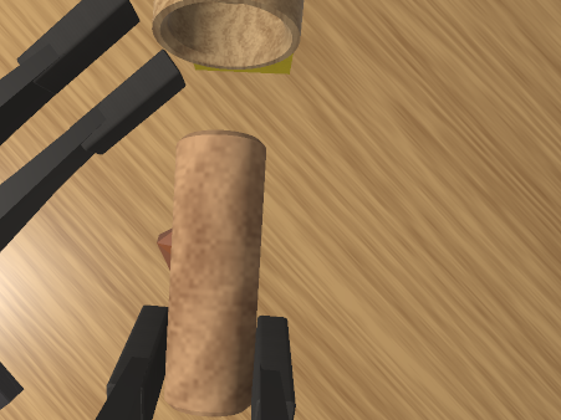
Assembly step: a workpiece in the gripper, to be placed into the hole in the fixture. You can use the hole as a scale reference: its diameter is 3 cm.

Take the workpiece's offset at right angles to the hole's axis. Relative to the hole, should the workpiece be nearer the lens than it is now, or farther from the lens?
Nearer
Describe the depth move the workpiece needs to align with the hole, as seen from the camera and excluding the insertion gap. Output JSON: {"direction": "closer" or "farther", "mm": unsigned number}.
{"direction": "closer", "mm": 13.1}
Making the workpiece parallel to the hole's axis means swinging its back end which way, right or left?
Left
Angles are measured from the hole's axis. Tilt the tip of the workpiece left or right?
Right
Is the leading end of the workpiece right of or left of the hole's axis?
Right
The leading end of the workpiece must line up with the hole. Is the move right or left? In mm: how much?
1.2 mm left
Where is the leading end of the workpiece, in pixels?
[221, 142]
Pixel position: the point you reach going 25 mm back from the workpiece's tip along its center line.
[217, 229]
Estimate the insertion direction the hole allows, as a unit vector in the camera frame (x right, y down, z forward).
[0.08, -0.99, -0.07]
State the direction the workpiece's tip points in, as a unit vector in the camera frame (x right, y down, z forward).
[0.05, -1.00, -0.05]
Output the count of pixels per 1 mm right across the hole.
3.9
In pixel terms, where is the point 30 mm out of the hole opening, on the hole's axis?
[216, 157]
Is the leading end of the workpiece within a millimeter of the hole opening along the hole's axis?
No
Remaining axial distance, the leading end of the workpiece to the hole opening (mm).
22.5 mm
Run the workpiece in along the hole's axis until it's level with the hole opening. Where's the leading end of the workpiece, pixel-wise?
[228, 61]
